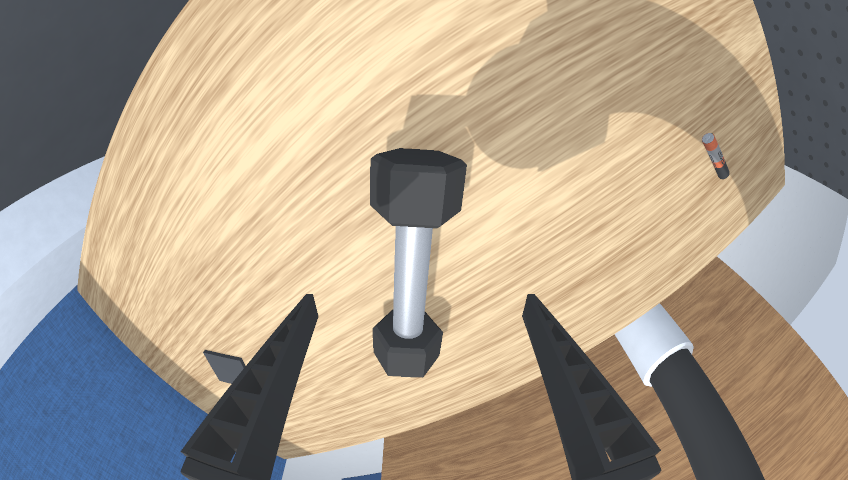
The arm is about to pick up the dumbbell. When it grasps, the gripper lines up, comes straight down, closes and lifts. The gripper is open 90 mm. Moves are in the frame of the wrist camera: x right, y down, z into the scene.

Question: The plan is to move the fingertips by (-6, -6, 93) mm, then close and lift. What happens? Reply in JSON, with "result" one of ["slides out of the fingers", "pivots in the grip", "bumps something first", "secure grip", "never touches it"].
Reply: {"result": "secure grip"}
